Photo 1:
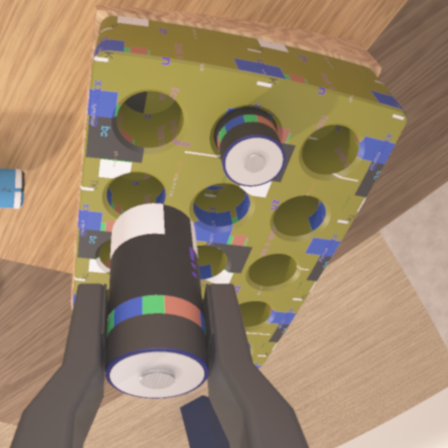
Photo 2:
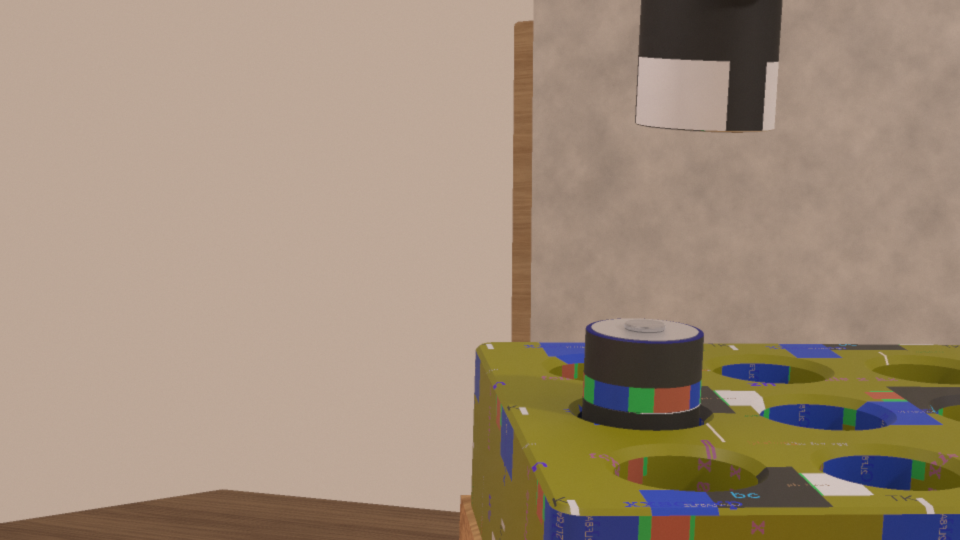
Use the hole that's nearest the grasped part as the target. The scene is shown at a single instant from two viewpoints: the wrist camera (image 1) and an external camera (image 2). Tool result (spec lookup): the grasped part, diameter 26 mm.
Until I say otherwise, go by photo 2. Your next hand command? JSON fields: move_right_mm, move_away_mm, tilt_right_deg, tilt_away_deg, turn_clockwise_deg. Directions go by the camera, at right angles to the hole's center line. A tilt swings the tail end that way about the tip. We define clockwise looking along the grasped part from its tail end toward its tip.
{"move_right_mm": 0.0, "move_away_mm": 0.1, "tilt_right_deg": 0, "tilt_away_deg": 0, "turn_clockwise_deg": 0}
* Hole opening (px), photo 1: (150, 122)
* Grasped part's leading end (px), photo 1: (153, 234)
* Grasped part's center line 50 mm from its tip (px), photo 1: (157, 376)
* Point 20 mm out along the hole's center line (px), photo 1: (151, 149)
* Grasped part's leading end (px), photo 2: (704, 127)
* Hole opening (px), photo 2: (685, 466)
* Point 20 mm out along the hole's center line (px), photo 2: (691, 366)
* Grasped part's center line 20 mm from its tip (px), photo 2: (710, 19)
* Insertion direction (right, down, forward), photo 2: [-0.03, 0.99, 0.17]
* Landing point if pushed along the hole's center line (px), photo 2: (685, 466)
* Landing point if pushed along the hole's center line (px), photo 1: (150, 122)

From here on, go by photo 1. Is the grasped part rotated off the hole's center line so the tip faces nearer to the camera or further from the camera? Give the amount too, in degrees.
0°

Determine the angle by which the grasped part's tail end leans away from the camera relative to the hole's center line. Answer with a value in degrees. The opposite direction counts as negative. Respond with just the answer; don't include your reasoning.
0
